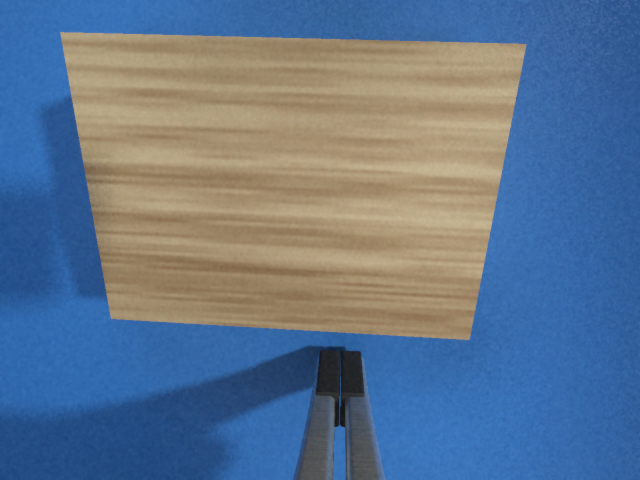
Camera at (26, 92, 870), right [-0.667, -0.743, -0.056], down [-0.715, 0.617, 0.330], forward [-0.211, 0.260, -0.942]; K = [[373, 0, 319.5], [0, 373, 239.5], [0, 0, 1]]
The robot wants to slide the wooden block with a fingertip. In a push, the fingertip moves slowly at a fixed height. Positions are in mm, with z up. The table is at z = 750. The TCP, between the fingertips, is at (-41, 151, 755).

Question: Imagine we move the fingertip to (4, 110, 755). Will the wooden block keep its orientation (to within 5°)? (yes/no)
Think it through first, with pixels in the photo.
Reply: The push goes from (340, 365) to (344, 208).
In the photo, it goes mostly up.
The center of mass is at (297, 185). Projected to the push's height, it's at (302, 175).
The push's line passes right of the center of mass.
Pushing up, right of the center of mass, turns it counterclockwise.
Answer: no
